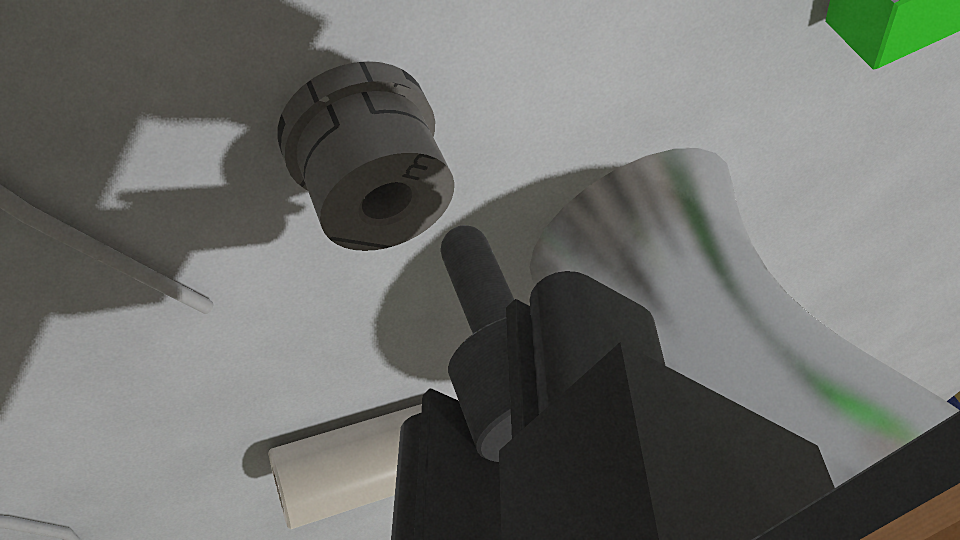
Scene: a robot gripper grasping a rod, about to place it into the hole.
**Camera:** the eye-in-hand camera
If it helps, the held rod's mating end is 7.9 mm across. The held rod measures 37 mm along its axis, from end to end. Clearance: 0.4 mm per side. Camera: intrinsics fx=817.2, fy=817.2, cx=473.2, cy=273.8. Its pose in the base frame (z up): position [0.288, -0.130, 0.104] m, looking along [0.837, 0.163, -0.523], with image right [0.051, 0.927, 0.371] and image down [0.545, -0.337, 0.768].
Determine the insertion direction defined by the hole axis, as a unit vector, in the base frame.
[0.00, 0.00, -1.00]
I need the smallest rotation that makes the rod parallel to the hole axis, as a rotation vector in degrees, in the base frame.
[-3, 2, 0]
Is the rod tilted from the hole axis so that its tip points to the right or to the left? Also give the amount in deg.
right, 2 degrees
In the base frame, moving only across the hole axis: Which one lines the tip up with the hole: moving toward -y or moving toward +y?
-y
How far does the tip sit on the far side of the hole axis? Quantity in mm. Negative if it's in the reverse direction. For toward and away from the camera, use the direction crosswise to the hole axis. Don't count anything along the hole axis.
+4.2
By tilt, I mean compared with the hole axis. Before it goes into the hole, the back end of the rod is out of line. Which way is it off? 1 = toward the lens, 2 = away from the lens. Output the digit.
1
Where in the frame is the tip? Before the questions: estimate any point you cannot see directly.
(457, 232)
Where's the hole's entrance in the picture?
(388, 204)
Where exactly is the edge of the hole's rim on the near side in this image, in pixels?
(381, 189)
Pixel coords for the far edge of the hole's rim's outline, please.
(396, 218)
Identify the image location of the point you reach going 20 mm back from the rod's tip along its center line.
(499, 329)
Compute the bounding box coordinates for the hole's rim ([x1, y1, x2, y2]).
[363, 185, 413, 222]
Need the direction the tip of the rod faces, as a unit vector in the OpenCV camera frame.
[-0.33, -0.76, 0.56]
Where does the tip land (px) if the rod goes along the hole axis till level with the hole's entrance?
(440, 197)
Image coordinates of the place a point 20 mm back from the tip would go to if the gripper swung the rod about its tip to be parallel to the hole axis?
(504, 329)
